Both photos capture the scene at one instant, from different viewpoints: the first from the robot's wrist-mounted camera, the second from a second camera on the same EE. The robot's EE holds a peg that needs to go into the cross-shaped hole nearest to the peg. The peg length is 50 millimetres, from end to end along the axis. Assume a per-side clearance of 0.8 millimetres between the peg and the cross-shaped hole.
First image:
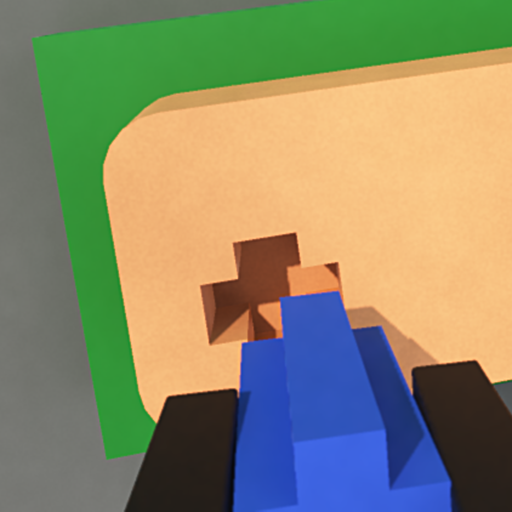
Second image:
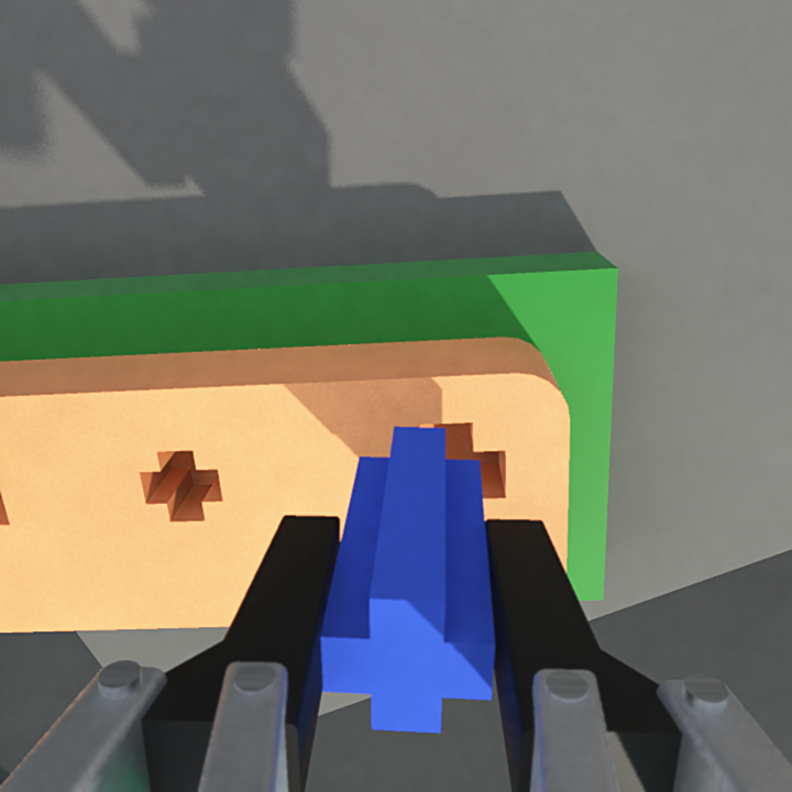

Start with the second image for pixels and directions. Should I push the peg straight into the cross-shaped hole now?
Not yet. Tilt the peg's tail end 3° towards the camera, pivoting on its tip. Turn it 4° counterclockwise, as seen from its tail end. Move the peg 6 mm right and 6 mm away from the camera. Then guide it straight in.
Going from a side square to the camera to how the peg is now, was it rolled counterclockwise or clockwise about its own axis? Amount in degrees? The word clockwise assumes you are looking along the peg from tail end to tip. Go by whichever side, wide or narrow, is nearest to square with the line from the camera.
2° counterclockwise
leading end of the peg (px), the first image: (314, 362)
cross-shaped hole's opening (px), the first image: (274, 303)
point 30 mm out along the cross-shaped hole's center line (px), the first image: (275, 381)
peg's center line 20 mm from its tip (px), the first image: (324, 416)
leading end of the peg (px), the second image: (418, 480)
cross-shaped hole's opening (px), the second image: (447, 476)
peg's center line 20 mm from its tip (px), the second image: (414, 540)
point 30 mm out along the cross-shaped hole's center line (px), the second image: (452, 553)
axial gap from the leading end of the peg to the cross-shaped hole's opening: 13 mm
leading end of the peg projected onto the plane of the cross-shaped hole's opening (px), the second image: (419, 451)
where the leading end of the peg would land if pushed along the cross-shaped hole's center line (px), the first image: (310, 330)
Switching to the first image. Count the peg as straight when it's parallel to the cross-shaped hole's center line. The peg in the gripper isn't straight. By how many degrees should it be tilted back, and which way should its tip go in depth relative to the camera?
4°, tip toward the camera
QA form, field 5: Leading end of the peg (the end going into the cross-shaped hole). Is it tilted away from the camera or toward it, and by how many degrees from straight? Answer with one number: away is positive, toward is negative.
4°
